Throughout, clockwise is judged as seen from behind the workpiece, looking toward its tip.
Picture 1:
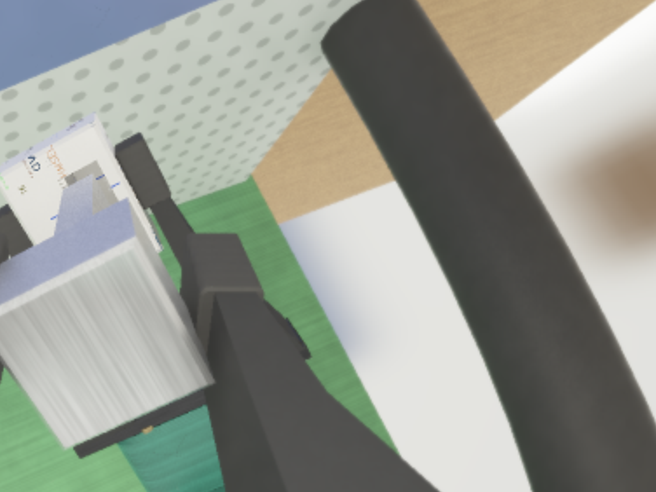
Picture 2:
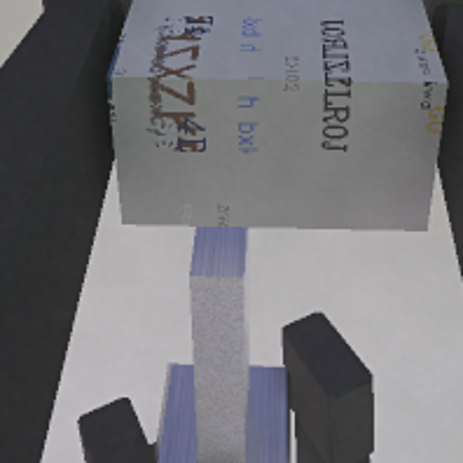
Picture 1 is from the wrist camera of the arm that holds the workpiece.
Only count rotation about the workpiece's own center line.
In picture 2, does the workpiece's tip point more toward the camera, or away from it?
Toward

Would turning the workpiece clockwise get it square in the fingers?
Yes

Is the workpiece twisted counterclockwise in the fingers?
Yes
